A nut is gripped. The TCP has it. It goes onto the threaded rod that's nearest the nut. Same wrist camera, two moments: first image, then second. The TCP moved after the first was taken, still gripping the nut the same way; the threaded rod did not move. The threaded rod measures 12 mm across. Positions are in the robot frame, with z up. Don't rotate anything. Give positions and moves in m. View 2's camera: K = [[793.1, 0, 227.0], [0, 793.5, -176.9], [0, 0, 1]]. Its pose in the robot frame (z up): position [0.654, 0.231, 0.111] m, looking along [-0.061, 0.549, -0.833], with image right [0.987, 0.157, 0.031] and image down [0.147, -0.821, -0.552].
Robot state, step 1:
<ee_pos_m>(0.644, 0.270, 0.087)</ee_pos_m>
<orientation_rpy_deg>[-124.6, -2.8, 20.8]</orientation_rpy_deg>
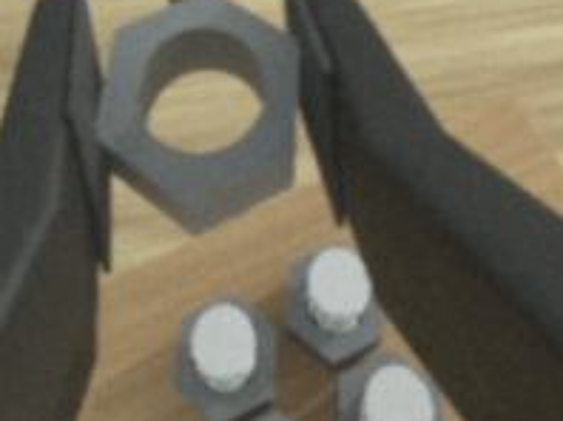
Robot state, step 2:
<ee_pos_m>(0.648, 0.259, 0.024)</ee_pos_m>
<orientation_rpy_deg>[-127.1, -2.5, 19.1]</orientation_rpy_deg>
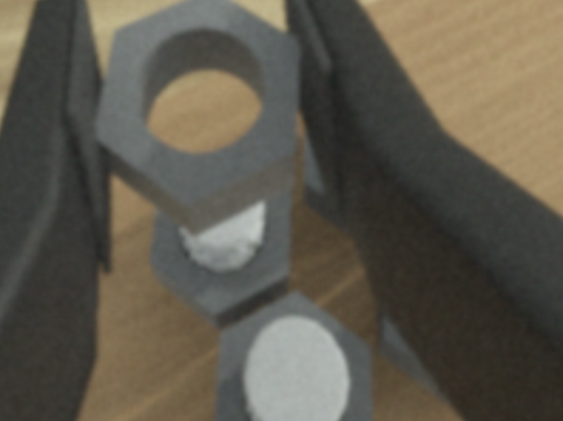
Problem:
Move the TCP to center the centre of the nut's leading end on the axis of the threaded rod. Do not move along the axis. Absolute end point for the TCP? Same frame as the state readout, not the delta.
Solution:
(0.648, 0.259, 0.024)
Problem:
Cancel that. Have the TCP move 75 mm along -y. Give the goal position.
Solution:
(0.648, 0.184, 0.024)
